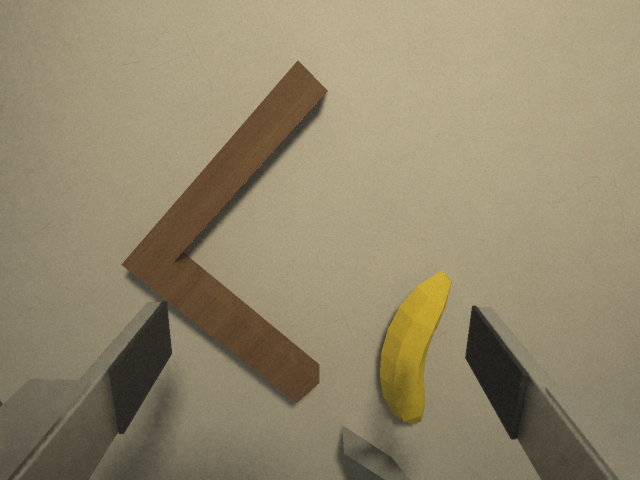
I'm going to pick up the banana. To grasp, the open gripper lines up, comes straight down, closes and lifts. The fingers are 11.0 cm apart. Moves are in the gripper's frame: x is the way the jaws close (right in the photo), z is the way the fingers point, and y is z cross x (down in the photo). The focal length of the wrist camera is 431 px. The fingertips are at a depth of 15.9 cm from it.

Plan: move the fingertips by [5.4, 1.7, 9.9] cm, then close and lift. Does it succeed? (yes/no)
no

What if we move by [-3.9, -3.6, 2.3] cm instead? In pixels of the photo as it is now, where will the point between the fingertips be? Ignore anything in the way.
[220, 218]

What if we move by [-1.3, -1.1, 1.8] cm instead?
[288, 281]
